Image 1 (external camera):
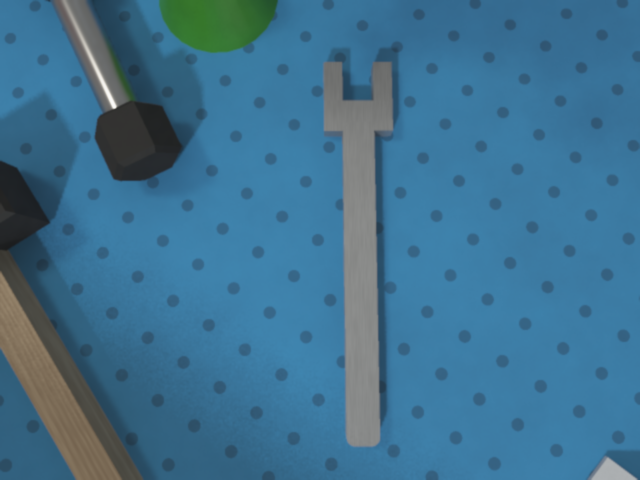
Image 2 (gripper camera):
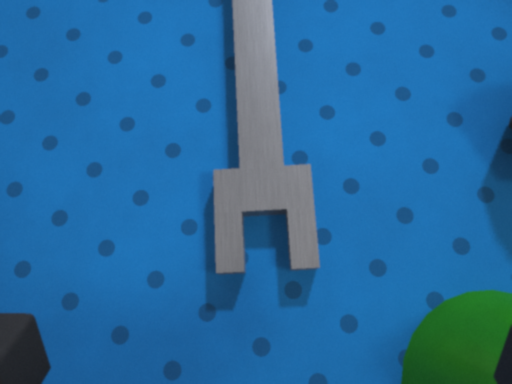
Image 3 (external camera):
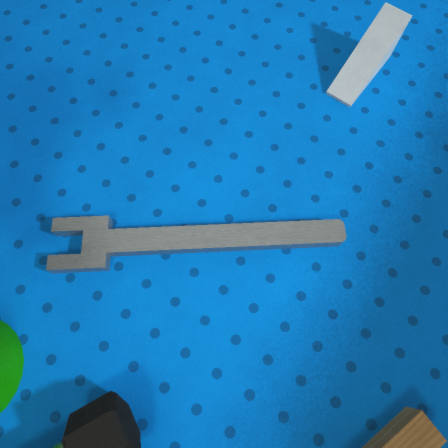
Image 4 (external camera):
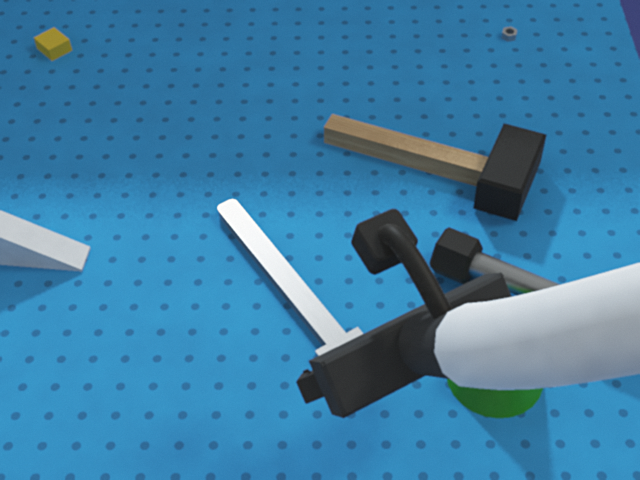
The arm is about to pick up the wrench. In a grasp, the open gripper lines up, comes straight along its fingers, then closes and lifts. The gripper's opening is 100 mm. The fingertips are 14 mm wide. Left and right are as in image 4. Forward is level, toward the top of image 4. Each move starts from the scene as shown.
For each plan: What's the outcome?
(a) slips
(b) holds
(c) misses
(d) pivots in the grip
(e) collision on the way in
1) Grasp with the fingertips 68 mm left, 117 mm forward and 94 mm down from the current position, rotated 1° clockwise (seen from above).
e
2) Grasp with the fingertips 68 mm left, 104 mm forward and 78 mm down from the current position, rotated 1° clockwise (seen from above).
b
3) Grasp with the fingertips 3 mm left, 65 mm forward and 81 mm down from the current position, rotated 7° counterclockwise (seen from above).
e
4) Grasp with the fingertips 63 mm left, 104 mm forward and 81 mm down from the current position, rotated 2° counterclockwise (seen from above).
b
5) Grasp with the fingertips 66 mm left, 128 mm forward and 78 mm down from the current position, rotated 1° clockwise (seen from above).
b
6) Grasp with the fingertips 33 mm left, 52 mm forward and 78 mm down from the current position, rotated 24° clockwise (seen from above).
a
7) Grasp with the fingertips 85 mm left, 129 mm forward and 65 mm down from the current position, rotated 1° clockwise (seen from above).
c
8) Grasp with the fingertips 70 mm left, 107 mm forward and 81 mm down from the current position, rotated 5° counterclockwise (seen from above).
b
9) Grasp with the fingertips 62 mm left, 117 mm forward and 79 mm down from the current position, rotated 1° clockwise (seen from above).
b
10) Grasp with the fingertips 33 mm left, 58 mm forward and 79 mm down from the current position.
d
